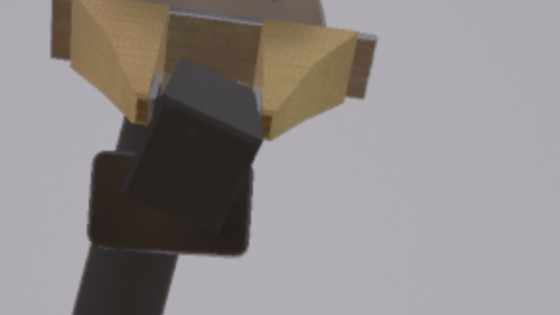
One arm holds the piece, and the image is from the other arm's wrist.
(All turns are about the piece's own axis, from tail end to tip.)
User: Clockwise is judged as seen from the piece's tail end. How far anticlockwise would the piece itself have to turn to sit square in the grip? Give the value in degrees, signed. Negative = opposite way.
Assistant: -18
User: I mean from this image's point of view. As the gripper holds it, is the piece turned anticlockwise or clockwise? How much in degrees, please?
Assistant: 18° clockwise
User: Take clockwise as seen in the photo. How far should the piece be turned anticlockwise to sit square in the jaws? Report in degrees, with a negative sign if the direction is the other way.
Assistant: +18
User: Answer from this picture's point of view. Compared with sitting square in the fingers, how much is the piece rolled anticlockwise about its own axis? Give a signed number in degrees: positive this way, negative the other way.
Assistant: -18
